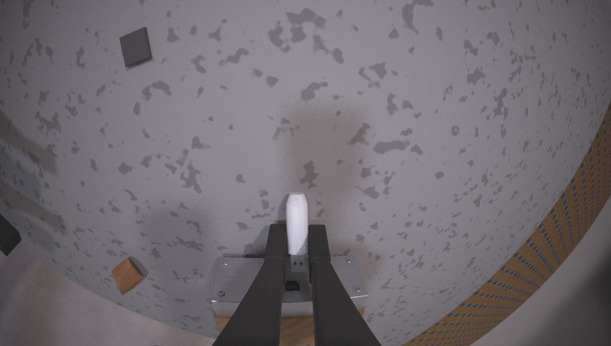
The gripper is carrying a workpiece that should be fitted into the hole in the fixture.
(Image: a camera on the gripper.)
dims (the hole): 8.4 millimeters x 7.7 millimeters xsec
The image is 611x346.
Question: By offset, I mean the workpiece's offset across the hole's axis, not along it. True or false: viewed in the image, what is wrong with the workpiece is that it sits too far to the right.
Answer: True

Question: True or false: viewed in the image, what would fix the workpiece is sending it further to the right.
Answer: False

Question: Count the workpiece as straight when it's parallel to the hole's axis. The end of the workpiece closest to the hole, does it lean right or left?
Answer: It leans right.

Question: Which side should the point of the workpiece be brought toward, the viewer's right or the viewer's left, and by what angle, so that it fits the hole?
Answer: The viewer's left, 6°

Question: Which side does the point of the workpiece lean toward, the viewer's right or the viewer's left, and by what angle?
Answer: The viewer's right, 6°

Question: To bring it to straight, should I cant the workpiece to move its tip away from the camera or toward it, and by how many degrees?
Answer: Tip away from the camera, 23°

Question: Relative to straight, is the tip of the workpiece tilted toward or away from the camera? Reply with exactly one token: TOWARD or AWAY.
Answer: TOWARD

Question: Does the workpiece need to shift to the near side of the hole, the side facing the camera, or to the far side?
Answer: near
